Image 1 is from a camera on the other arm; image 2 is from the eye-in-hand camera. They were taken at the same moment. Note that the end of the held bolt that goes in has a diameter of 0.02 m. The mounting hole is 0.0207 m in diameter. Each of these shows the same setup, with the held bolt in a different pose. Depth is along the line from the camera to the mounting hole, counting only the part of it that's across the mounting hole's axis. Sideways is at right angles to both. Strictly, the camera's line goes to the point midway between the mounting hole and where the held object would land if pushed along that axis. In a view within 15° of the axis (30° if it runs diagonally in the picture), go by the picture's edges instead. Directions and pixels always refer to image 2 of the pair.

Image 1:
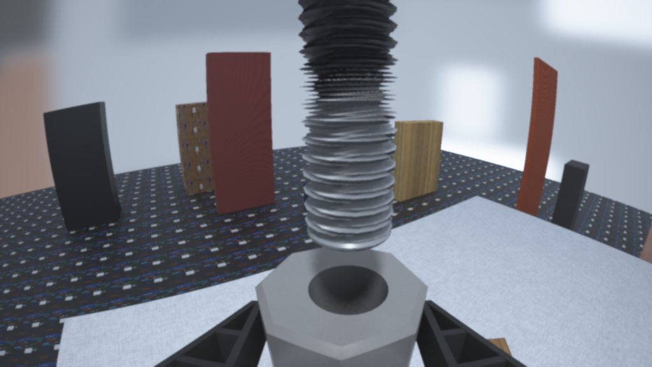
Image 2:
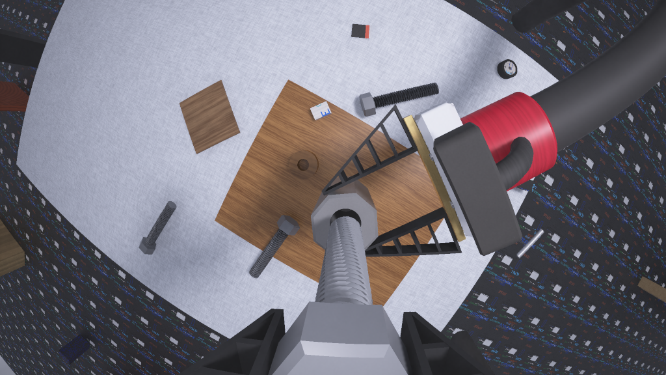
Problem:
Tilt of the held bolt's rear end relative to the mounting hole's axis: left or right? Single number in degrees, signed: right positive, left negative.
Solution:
0

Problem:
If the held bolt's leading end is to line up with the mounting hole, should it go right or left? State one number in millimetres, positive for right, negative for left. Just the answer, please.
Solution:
0.0

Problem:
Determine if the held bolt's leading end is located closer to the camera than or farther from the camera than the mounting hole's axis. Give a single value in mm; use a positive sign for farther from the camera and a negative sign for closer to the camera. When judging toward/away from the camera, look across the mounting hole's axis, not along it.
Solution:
0.0
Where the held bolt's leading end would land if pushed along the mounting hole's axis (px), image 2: (345, 223)
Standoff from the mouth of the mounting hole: 16.6 mm

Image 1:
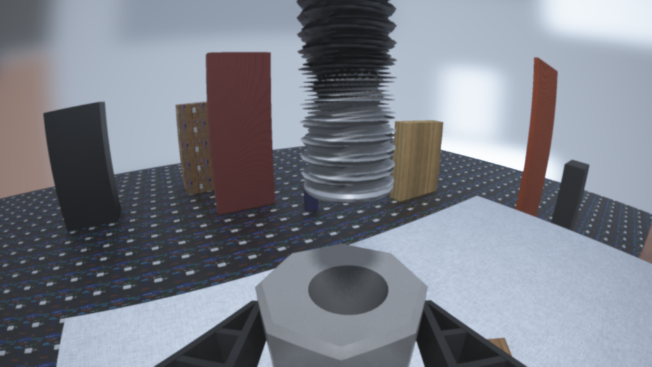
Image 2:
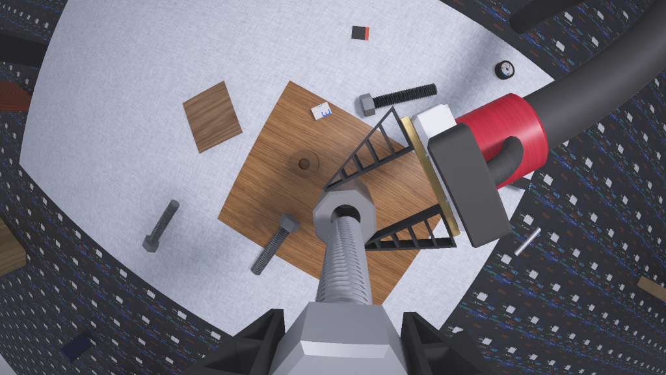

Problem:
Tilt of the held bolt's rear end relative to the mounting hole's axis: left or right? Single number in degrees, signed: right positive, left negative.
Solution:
0

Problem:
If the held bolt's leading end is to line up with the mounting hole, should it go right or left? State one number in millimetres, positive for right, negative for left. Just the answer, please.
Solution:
-0.2

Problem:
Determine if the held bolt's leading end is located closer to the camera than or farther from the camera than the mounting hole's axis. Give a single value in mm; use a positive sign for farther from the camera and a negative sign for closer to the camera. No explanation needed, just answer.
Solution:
0.1
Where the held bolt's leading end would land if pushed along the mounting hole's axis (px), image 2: (345, 219)
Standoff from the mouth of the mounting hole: 27.1 mm

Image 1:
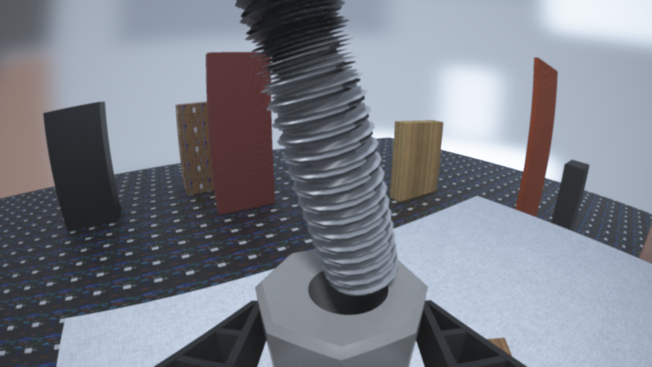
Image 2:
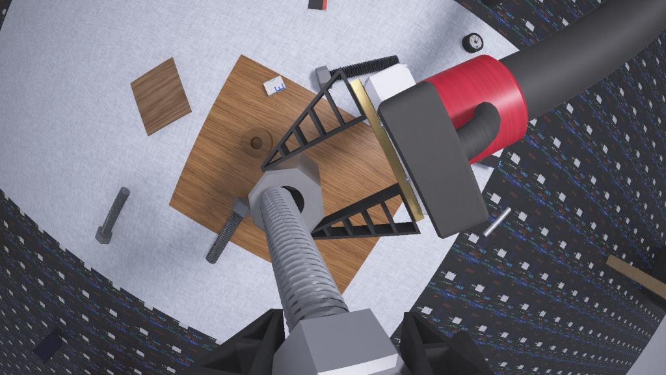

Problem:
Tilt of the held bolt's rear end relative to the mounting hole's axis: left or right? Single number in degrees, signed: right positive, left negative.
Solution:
15

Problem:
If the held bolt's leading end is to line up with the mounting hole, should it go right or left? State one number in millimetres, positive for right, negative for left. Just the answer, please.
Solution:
5.8
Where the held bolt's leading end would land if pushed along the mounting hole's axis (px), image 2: (276, 201)
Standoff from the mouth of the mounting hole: 2.6 mm

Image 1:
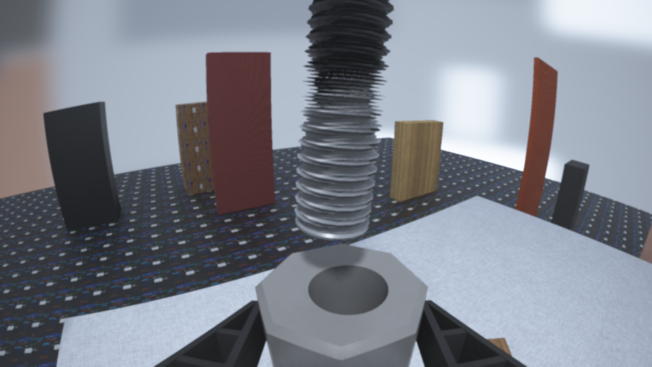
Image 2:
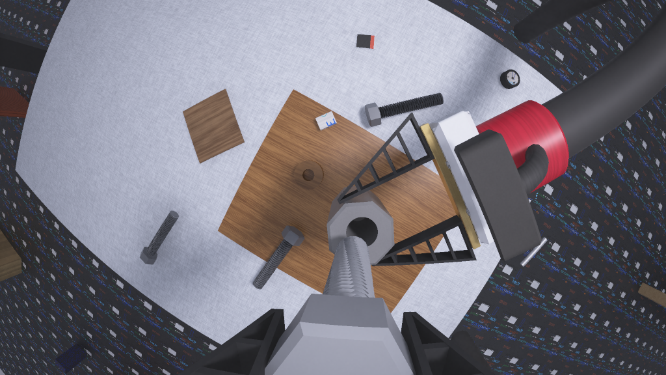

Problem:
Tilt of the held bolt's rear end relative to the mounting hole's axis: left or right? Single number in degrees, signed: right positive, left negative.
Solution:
-2

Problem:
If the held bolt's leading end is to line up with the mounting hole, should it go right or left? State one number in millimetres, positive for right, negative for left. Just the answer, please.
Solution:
7.5

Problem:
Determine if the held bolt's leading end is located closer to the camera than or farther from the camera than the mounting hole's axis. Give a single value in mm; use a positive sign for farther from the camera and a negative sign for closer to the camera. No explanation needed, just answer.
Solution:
7.2
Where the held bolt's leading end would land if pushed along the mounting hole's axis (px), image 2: (352, 244)
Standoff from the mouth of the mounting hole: 13.7 mm
